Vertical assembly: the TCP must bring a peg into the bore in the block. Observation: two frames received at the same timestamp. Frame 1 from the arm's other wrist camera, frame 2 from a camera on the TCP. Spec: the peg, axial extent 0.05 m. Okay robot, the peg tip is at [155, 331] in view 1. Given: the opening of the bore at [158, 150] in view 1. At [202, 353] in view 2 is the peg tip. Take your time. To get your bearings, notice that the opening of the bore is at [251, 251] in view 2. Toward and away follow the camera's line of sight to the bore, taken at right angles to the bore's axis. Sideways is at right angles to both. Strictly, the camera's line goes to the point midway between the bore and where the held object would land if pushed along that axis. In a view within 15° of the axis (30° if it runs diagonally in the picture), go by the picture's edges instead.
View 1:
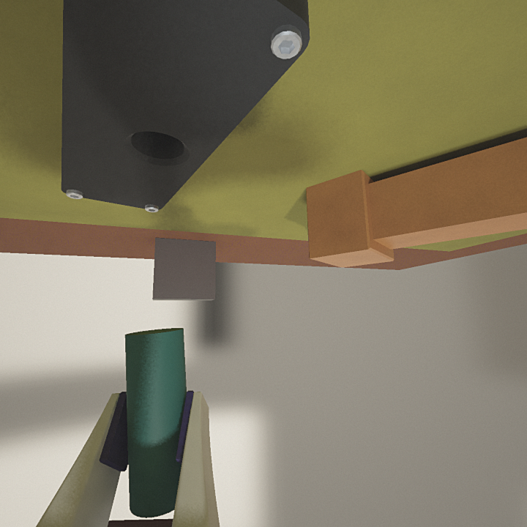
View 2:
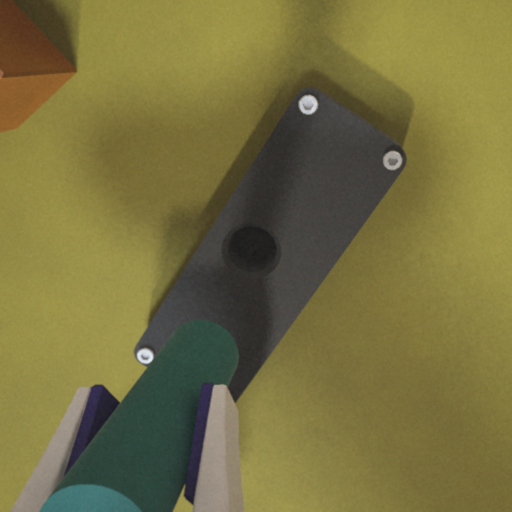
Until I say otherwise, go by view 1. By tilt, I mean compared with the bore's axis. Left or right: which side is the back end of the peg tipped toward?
Right
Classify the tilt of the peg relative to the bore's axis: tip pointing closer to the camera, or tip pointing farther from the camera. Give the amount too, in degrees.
closer, 2°
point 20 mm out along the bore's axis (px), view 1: [155, 201]
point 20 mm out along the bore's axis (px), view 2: [242, 274]
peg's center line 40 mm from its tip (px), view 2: [127, 482]
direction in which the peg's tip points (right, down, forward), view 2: [0.07, -0.18, 0.98]
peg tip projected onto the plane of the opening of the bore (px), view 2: [246, 250]
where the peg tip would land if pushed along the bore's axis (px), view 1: [163, 150]
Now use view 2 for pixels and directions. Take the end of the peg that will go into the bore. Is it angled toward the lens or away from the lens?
Away from the lens
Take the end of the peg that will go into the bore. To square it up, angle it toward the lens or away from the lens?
Toward the lens
